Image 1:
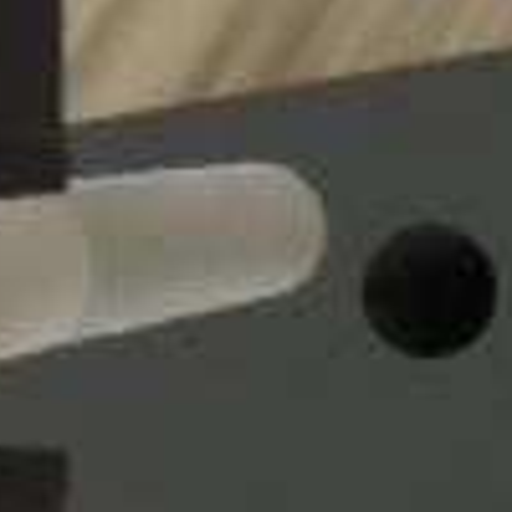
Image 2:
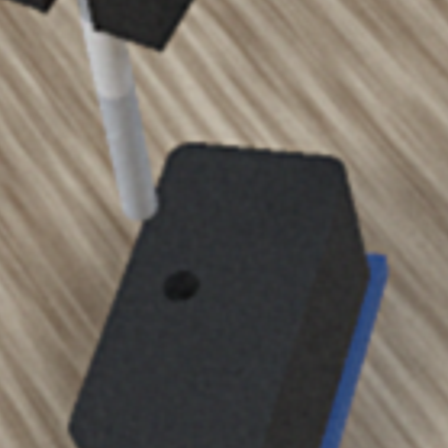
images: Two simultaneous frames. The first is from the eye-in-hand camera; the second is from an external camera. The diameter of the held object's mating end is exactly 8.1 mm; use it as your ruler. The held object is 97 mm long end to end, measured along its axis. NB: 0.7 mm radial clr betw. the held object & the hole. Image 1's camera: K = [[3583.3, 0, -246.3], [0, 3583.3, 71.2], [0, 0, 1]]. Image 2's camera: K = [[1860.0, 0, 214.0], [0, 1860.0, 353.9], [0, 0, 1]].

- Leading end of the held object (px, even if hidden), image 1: (263, 229)
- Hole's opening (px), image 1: (429, 290)
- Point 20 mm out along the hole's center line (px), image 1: (370, 260)
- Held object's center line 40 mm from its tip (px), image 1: (62, 261)
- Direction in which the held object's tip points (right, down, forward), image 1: [0.39, 0.00, 0.92]
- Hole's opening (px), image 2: (181, 286)
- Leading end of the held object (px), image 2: (140, 207)
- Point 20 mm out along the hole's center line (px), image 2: (162, 238)
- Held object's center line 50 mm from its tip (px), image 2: (113, 77)
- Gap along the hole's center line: 36.4 mm
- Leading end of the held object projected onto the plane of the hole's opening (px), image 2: (174, 295)
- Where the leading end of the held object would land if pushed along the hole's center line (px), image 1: (384, 287)
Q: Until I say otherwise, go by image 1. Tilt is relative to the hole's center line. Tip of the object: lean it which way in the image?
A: Left
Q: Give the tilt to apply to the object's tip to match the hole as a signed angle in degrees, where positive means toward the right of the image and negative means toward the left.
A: -1.6°
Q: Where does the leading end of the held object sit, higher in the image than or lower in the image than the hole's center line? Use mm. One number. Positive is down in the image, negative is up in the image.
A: -0.3
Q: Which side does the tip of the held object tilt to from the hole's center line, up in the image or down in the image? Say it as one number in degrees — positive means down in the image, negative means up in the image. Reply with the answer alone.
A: -8.7
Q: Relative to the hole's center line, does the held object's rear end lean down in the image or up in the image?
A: Down
